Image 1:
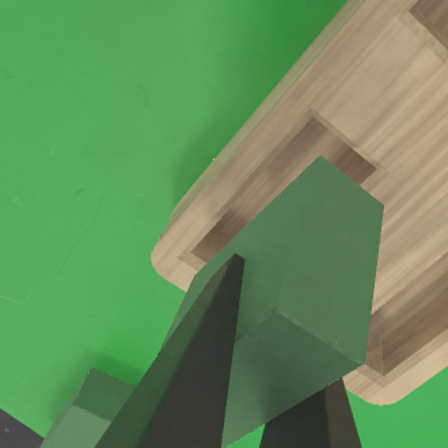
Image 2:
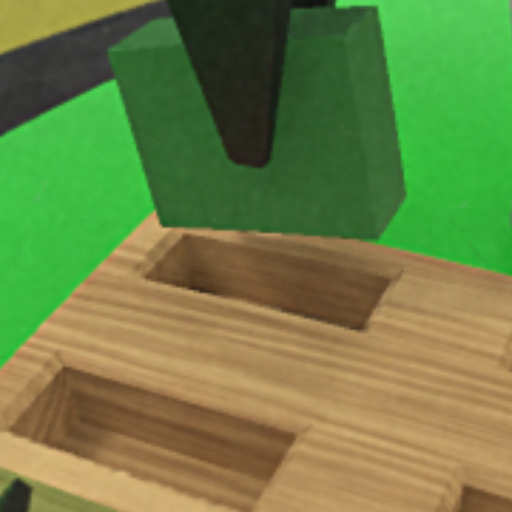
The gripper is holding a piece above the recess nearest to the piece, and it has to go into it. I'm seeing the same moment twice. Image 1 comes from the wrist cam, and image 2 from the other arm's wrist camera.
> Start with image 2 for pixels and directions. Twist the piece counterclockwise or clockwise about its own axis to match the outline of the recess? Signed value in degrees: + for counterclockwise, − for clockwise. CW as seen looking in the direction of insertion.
0
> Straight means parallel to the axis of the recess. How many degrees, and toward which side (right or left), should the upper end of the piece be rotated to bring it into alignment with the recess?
8° to the right
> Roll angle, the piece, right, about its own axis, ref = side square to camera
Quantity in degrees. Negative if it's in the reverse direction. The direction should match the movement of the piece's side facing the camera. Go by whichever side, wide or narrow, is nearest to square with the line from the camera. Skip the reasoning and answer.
-31
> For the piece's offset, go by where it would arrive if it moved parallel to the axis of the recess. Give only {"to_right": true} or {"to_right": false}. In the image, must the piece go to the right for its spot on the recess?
{"to_right": false}
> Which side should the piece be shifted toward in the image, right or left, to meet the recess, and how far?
Left, 3.7 mm
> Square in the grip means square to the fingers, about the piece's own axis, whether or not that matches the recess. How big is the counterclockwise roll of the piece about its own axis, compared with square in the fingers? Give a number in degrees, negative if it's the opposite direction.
0
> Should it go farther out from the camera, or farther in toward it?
Farther out from the camera, 1.9 mm.
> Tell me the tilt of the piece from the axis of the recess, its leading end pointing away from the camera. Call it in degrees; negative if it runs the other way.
-4
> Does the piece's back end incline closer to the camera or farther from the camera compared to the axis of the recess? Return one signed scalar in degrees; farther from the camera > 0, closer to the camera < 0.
4
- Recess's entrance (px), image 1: (278, 217)
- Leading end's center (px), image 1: (282, 241)
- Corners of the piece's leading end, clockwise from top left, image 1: (195, 274), (320, 153), (384, 204), (252, 310)
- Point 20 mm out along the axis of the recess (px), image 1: (266, 270)
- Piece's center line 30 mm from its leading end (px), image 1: (244, 360)
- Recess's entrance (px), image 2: (265, 270)
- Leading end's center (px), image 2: (281, 212)
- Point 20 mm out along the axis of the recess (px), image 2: (258, 182)
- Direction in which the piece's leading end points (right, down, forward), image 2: [0.22, 0.72, 0.66]
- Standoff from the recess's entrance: 14.4 mm
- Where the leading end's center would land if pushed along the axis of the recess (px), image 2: (284, 274)
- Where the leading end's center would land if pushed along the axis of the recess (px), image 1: (289, 205)
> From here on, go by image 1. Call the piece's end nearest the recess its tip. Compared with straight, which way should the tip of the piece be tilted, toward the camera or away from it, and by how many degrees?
Away from the camera, 8°
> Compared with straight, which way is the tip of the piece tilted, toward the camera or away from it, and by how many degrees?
Toward the camera, 8°
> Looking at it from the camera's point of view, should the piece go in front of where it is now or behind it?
behind
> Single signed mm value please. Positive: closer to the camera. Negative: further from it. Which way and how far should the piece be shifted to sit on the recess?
-3.7
